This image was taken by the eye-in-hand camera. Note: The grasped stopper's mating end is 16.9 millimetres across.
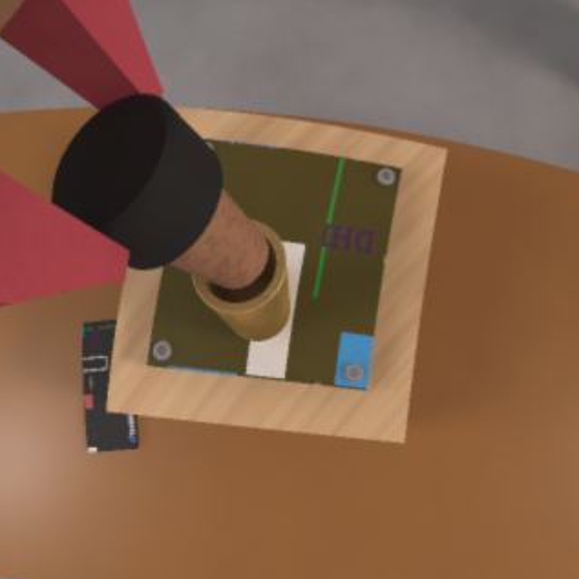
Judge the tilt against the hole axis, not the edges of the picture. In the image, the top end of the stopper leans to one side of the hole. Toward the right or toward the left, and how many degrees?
Toward the left, 21°

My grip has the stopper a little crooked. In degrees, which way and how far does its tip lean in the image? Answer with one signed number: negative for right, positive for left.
-21°

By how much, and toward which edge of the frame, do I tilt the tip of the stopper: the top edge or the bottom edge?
6° toward the top edge

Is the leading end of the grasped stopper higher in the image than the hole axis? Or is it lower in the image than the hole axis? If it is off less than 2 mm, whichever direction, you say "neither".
neither

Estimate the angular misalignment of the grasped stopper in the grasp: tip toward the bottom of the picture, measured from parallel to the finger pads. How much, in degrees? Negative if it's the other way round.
0

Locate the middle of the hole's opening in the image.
(238, 264)

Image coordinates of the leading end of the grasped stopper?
(239, 257)

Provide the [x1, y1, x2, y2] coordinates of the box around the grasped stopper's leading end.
[211, 227, 268, 288]

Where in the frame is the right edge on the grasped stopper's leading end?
(268, 253)

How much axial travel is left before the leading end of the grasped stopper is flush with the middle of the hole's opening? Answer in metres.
Unclear when looking along the axis: roughly 0.0010 to 0.0150 m. A look from the side would settle it.

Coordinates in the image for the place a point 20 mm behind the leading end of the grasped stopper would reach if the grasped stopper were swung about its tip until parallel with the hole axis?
(228, 231)
